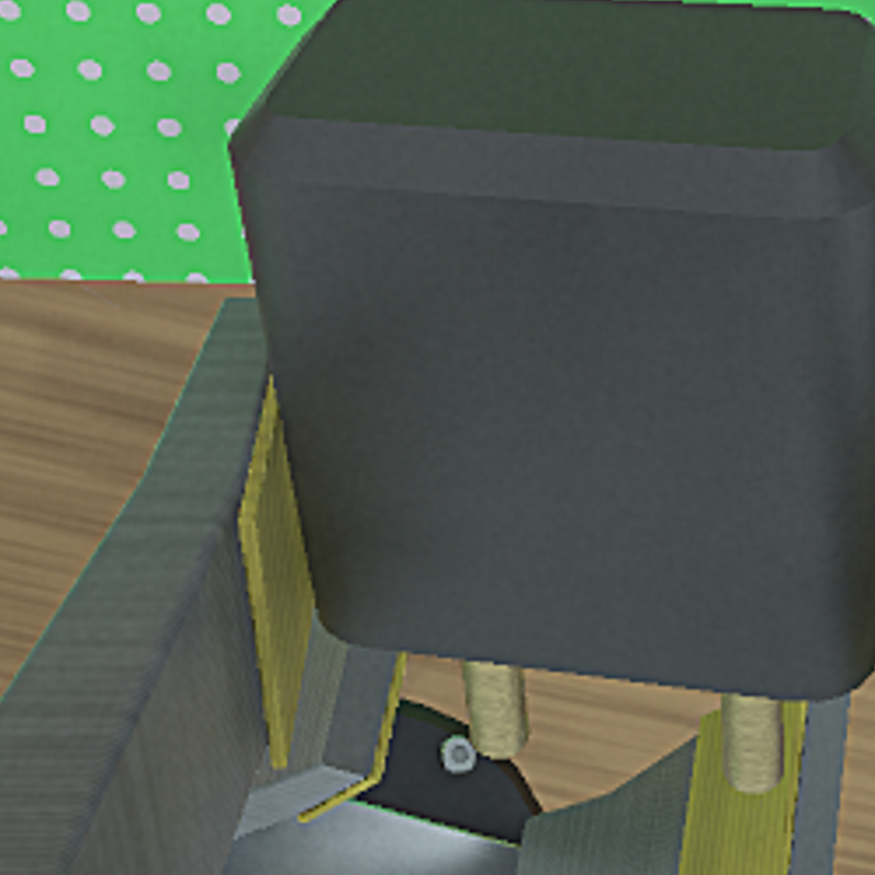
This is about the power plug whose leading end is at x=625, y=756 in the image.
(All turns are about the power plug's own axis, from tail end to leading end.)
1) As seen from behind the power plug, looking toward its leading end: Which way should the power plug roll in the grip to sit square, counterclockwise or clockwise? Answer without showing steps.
counterclockwise
